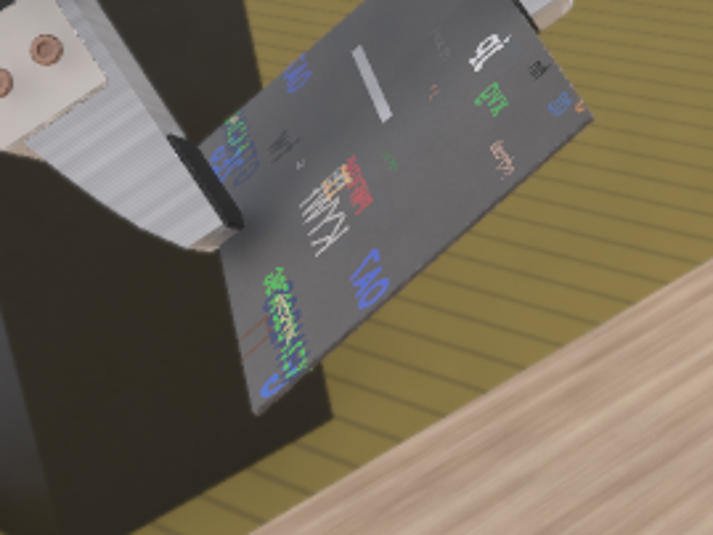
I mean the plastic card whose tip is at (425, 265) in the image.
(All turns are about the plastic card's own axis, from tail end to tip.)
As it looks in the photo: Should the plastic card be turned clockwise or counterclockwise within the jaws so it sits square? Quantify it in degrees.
8 degrees clockwise

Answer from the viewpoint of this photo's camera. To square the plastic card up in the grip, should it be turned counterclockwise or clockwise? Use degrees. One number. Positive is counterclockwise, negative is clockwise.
-8

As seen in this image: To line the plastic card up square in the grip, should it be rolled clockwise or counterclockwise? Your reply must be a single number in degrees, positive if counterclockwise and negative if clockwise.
-8

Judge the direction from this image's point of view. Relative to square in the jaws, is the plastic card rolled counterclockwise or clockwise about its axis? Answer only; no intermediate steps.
counterclockwise
